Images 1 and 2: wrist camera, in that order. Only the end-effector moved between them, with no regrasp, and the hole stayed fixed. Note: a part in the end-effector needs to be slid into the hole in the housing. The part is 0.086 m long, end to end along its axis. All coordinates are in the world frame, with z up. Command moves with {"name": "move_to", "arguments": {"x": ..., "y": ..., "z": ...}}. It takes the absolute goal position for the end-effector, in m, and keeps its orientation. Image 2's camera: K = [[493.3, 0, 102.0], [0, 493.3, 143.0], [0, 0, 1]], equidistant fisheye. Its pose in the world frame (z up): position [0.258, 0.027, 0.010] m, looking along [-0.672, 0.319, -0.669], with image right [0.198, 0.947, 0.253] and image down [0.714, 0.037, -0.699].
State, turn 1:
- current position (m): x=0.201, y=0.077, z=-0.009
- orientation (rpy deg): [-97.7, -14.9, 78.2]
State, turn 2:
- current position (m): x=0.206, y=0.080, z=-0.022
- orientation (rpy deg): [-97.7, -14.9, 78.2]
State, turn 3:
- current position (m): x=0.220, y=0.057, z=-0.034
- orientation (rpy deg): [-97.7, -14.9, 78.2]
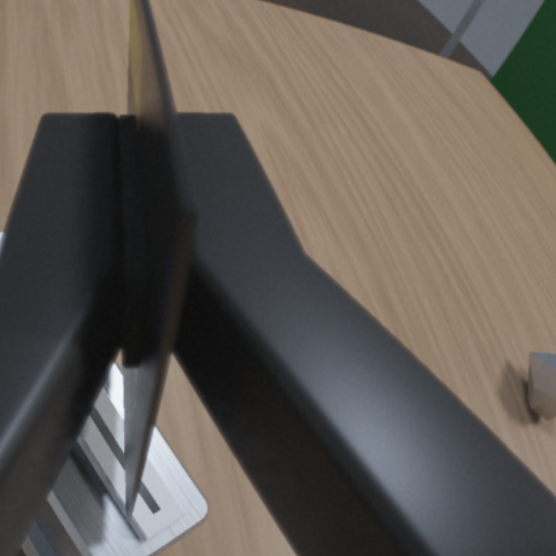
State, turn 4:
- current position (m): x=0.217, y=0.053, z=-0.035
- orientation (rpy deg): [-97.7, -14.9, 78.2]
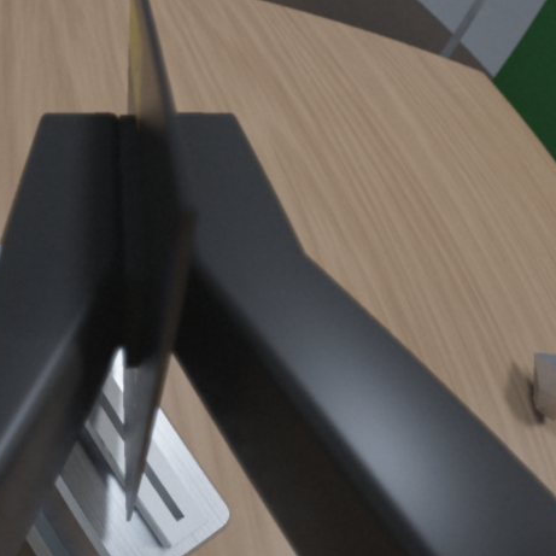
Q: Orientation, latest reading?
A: [-97.7, -14.9, 78.2]
